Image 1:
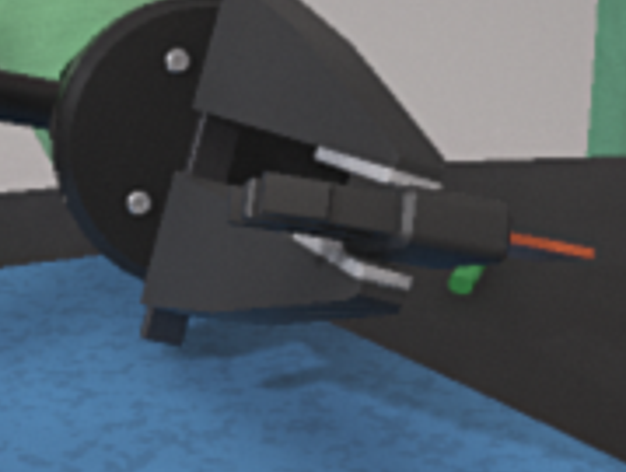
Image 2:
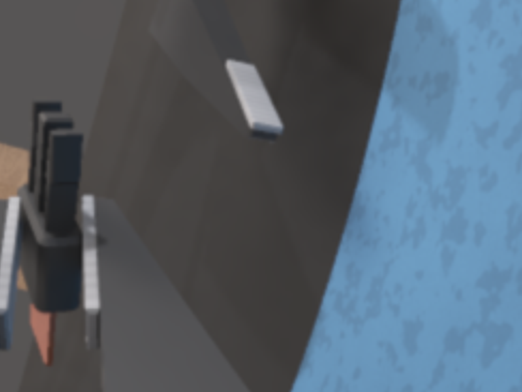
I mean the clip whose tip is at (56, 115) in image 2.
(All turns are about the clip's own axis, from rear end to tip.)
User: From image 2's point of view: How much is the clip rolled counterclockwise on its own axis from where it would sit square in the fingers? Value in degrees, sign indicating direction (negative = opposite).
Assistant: +14
